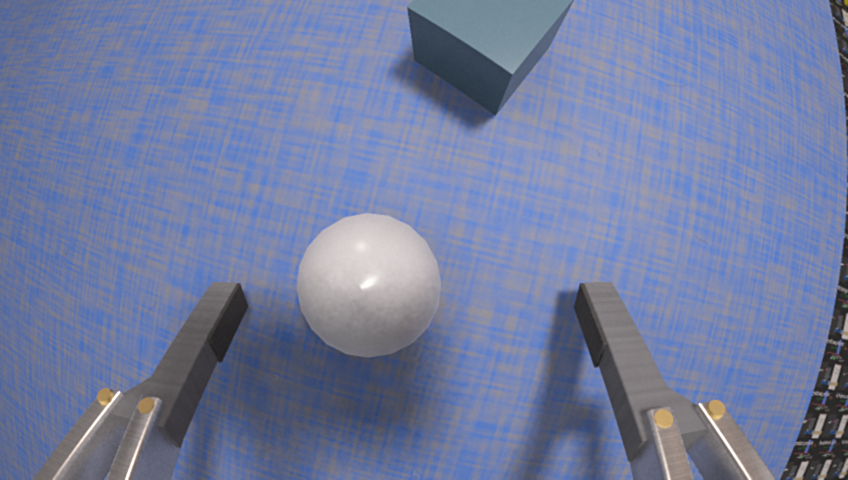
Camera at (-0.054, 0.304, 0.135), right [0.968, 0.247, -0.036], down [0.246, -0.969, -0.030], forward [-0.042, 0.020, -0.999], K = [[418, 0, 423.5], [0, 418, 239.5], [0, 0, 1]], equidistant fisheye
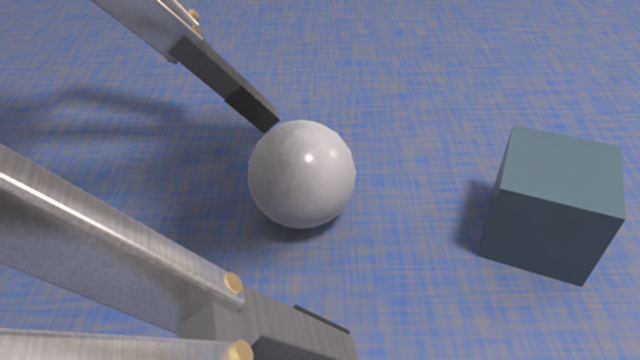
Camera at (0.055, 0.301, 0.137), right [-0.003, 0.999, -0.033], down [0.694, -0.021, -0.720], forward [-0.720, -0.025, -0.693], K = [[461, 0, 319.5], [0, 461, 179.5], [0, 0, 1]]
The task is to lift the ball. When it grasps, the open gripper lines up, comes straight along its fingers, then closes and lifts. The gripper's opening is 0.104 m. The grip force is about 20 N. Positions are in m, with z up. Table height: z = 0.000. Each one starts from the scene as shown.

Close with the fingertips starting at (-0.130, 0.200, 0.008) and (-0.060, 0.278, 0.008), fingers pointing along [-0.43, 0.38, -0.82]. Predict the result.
A finger hits the ball on the way in.

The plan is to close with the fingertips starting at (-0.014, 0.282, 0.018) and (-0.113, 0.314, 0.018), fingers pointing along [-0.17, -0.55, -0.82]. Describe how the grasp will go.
It's held firmly, and lifts cleanly.

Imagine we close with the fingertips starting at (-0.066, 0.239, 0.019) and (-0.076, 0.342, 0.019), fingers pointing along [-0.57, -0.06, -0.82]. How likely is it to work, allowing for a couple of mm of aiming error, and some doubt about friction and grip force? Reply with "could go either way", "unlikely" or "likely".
likely

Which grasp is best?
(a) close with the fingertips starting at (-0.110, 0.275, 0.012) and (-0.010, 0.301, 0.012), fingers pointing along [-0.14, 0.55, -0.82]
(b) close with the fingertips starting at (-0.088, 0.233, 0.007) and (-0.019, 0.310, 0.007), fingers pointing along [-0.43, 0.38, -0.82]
(a)

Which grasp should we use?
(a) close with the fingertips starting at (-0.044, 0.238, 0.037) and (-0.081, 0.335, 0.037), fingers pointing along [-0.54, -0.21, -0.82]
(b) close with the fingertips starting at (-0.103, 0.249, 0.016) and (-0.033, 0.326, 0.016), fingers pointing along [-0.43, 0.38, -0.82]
(b)

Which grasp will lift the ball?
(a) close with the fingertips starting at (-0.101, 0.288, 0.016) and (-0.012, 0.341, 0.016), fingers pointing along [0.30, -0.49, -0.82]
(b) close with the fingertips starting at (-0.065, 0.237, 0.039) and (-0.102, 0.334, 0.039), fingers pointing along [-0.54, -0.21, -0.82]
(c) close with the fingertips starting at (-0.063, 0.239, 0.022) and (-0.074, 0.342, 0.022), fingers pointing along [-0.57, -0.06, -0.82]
(c)
